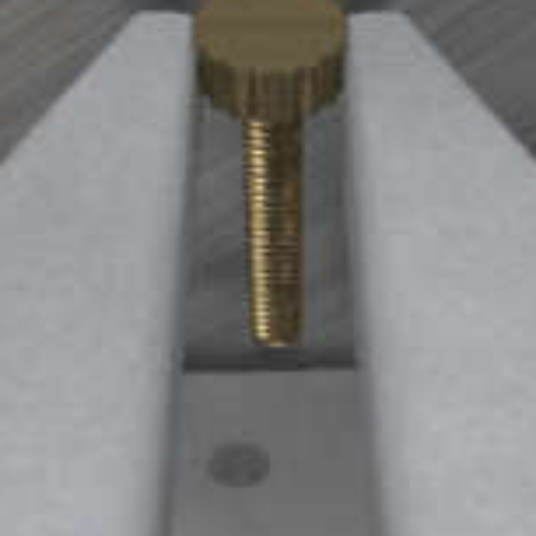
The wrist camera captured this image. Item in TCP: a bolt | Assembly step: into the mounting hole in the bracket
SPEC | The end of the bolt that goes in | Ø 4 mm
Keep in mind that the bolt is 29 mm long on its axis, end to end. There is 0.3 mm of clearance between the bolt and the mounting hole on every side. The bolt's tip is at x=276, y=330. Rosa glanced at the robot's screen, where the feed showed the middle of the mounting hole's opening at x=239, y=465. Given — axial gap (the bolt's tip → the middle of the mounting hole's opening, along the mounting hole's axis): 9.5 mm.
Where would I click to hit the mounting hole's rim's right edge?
x=270, y=465

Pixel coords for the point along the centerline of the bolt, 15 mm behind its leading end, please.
x=273, y=188

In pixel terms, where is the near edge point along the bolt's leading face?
x=276, y=350

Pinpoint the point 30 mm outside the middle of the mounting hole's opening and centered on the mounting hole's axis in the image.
x=234, y=157

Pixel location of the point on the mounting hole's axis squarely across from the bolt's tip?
x=237, y=380

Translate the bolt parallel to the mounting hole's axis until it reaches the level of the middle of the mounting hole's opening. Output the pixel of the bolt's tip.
x=276, y=415

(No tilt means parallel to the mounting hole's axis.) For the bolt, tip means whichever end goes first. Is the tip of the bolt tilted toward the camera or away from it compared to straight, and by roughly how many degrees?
Away from the camera, 6°

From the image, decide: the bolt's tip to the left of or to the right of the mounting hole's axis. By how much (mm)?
Right, 3 mm

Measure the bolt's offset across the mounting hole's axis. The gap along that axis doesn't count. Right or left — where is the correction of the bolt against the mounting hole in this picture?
Left

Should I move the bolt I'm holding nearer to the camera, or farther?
I should move it nearer.

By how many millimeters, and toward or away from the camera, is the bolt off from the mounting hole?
5 mm away from the camera.

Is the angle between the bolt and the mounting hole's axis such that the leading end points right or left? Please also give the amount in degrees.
Right, 1 degree
